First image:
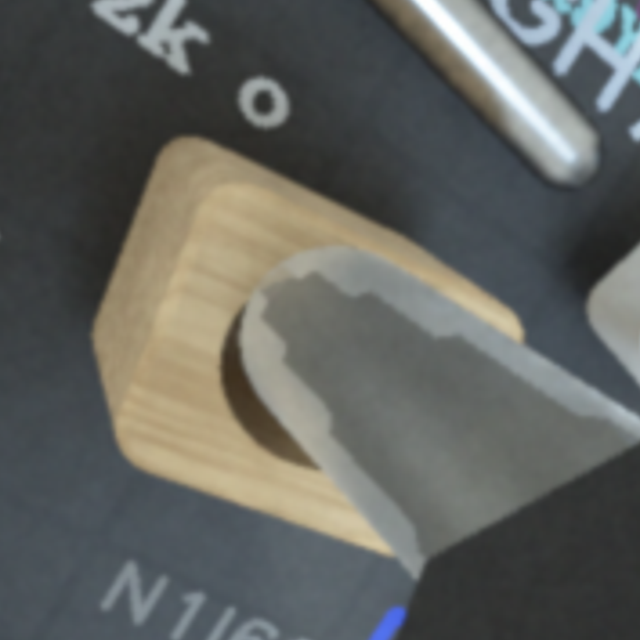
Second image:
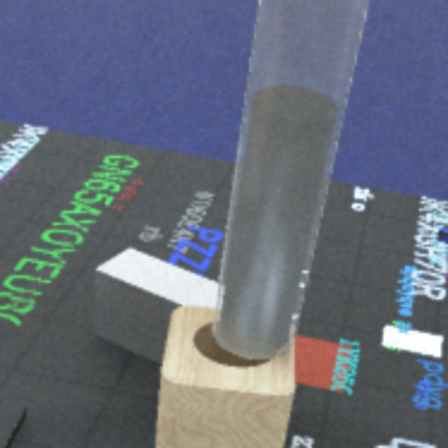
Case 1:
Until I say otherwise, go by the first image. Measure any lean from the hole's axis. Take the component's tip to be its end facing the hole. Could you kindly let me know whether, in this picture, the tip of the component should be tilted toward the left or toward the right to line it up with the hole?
The tip should be tilted toward the right.
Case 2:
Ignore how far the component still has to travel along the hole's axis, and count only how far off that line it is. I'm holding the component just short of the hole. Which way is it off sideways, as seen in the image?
Right.
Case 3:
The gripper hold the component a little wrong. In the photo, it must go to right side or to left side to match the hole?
Left side
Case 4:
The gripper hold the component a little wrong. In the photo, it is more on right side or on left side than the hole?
Right side
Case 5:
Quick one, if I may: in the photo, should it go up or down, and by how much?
Down, 4.2 mm
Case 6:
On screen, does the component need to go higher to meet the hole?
No
